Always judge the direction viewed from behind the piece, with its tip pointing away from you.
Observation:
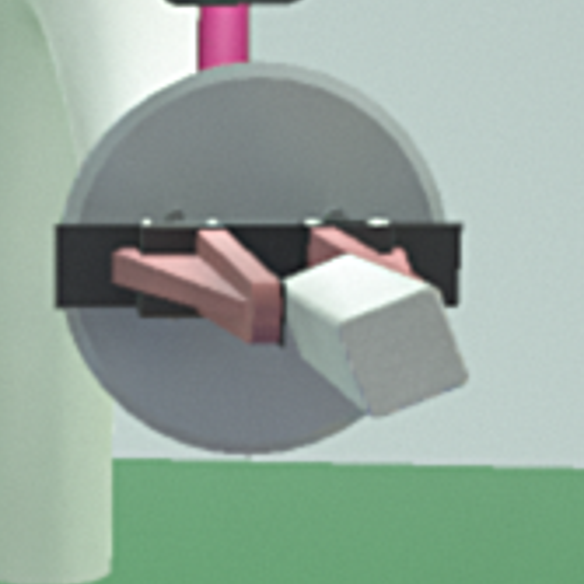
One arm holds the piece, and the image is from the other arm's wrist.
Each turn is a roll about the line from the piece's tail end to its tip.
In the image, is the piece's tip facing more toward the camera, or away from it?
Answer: toward

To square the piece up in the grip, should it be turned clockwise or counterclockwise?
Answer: counterclockwise
